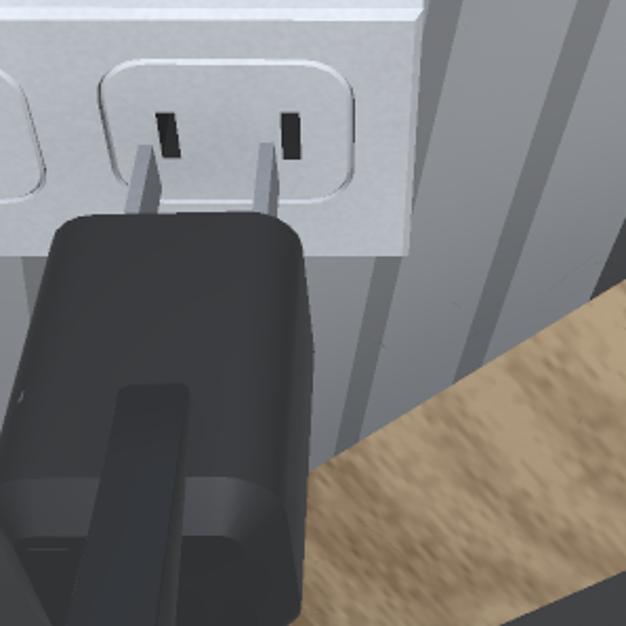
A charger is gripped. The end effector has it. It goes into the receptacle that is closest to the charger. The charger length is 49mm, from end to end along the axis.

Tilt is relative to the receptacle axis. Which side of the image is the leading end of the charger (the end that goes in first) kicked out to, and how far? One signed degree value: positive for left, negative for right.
-2°
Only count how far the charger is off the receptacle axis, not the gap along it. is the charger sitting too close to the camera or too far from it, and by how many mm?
too far from the camera, 4.0 mm
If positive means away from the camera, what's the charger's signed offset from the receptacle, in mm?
+4.0 mm
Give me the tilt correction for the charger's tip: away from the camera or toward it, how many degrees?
Toward the camera, 3°
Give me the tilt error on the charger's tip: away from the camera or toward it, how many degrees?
Away from the camera, 3°
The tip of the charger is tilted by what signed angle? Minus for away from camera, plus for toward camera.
-3°
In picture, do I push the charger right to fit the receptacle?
Yes
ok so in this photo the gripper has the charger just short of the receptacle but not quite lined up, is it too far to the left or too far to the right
too far to the left
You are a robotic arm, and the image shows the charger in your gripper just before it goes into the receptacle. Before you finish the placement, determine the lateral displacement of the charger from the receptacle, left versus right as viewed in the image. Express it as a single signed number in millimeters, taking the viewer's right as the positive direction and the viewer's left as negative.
-1.7 mm
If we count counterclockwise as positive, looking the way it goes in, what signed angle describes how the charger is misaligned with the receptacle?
3°
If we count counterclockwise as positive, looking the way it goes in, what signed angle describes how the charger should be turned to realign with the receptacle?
-3°
